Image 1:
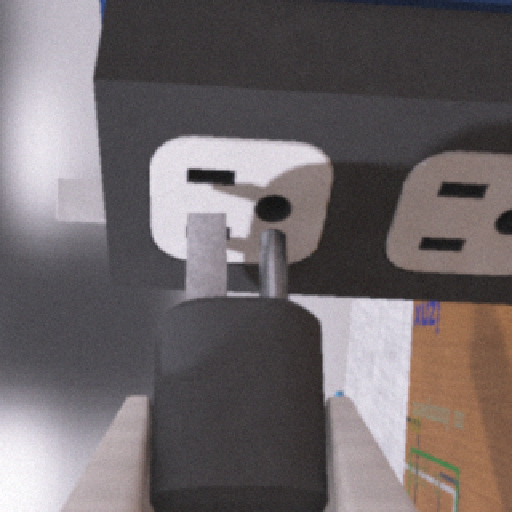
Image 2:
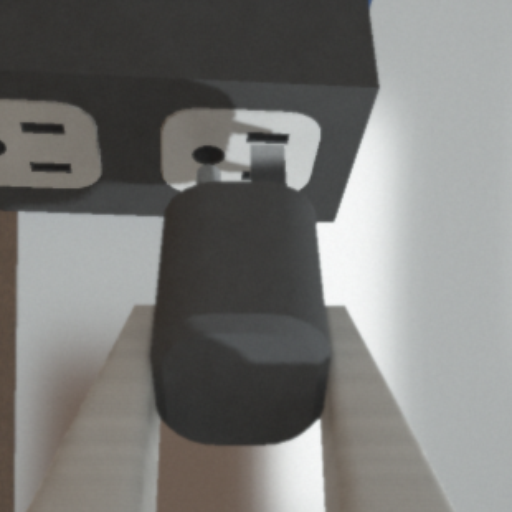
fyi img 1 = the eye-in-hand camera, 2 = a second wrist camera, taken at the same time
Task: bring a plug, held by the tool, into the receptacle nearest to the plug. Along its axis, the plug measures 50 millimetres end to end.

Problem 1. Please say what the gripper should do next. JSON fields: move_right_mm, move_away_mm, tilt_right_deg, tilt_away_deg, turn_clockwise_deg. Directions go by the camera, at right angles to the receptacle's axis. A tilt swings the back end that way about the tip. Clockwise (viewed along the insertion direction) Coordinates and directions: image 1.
{"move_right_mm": 0.2, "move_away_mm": -1.6, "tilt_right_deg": 0, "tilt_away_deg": -14, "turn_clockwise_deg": 4}
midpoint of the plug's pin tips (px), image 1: [238, 234]
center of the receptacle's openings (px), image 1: [239, 207]
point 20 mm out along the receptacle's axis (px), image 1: [239, 295]
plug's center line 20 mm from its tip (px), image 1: [238, 342]
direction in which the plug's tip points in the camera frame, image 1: [0.00, -0.94, 0.34]
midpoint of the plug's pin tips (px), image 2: [239, 172]
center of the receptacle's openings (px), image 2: [238, 156]
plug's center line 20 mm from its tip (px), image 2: [239, 247]
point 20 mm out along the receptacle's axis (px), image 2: [238, 245]
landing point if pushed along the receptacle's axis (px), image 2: [239, 151]
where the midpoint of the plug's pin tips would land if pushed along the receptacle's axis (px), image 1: [238, 214]
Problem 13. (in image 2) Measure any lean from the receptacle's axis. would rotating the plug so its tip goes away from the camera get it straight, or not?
no
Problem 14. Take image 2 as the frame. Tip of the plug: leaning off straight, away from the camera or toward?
Away
